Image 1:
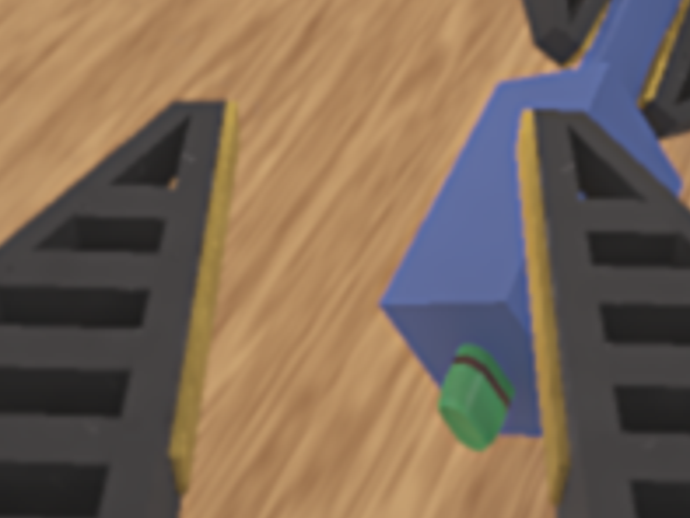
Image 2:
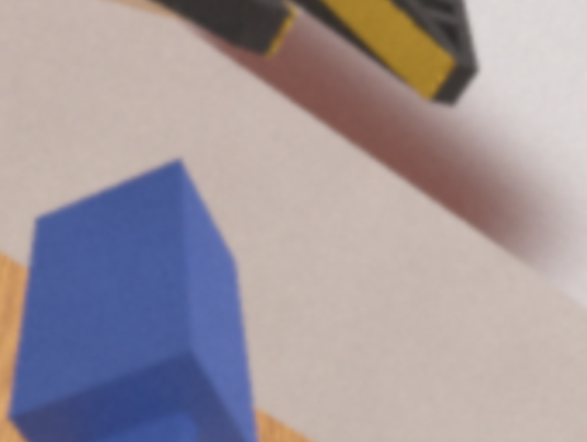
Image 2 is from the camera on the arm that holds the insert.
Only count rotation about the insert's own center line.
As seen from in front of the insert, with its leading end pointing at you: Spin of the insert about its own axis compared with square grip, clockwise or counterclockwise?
Clockwise
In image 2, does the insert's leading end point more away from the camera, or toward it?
Away
